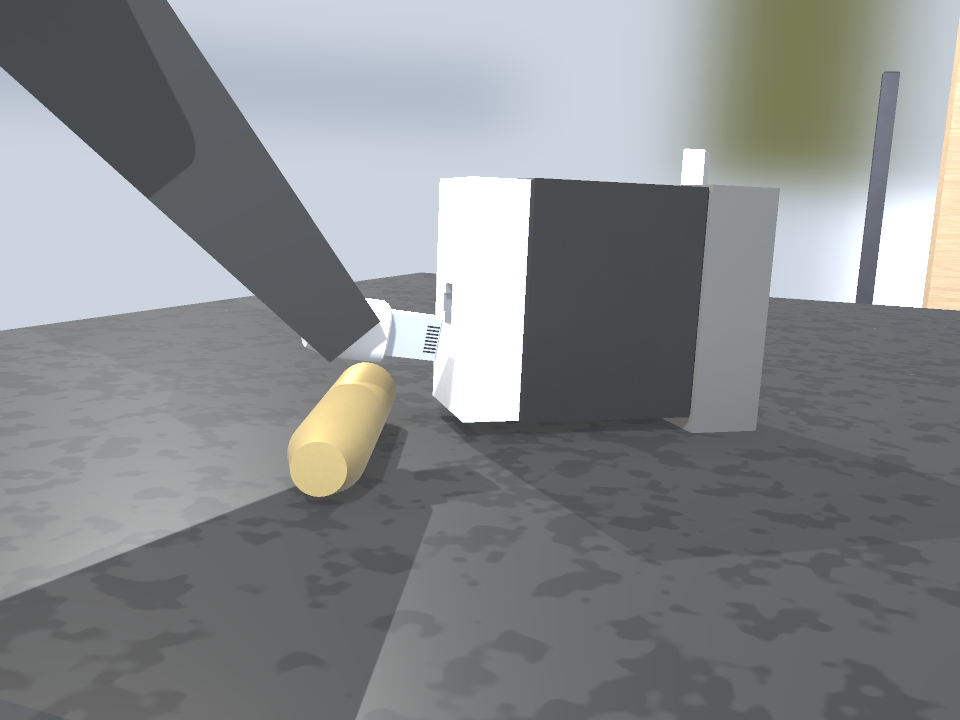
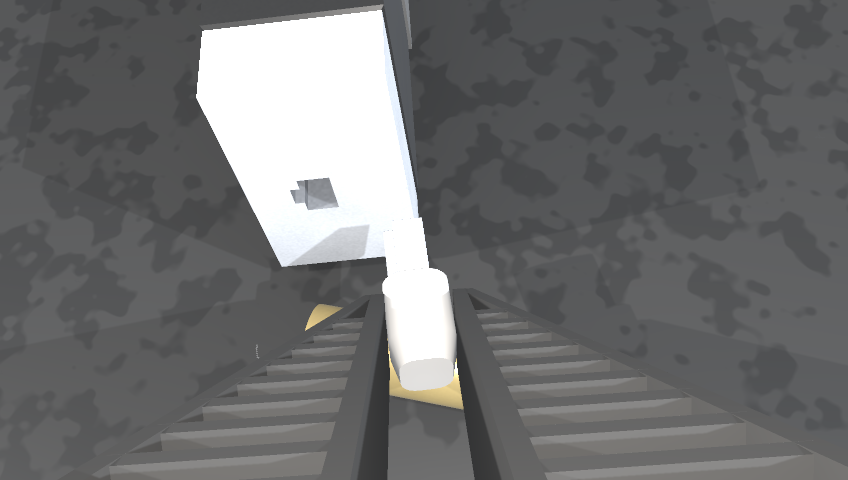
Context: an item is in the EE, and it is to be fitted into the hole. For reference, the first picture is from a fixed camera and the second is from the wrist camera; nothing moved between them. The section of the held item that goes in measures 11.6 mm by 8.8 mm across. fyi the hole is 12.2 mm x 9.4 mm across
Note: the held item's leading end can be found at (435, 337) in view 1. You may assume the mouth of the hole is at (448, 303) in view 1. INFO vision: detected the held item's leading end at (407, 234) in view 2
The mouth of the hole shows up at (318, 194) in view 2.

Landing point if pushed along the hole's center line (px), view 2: (405, 202)
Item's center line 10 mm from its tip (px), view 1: (401, 333)
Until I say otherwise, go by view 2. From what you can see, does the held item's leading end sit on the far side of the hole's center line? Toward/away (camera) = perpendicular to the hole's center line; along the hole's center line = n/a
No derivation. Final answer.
Yes
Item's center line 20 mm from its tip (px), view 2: (417, 309)
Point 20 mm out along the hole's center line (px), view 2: (318, 273)
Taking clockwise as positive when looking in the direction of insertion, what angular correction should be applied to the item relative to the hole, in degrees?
-4°
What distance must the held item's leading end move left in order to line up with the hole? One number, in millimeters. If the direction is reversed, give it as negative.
+19.7
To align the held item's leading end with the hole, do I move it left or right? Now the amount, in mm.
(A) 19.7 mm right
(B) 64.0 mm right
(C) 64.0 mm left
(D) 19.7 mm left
D
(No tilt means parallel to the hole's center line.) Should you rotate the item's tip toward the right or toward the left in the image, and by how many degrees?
Toward the right, 3°
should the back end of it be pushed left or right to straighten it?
left
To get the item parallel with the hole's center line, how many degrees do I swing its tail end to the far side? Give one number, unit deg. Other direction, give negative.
+8
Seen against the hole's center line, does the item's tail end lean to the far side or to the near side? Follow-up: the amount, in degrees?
8 degrees to the near side
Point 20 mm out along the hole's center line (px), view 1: (382, 303)
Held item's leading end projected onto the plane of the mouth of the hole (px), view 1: (464, 337)
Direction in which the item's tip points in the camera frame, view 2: [-0.12, -0.78, 0.61]
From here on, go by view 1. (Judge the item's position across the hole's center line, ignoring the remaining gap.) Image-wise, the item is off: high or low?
Low
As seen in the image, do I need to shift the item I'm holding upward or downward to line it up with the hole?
upward
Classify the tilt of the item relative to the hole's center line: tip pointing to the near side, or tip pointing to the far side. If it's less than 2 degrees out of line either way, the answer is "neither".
Far side
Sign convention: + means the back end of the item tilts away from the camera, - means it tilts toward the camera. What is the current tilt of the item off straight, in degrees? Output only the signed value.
-5
